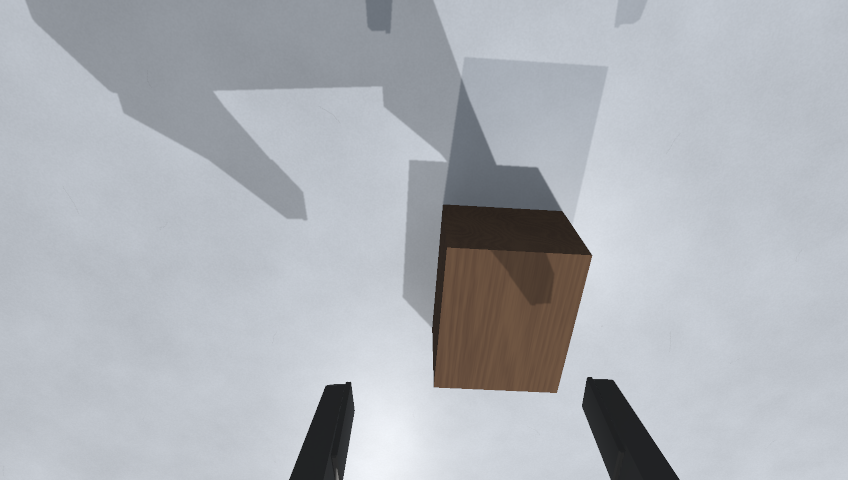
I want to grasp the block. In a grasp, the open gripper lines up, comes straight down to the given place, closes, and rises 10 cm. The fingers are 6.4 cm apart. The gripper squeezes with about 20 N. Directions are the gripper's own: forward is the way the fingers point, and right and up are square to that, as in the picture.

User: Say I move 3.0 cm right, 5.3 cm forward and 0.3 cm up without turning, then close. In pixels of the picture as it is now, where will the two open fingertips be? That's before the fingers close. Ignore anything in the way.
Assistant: (450, 282) and (620, 278)

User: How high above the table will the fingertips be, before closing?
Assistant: 1.0 cm

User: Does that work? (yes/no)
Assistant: no
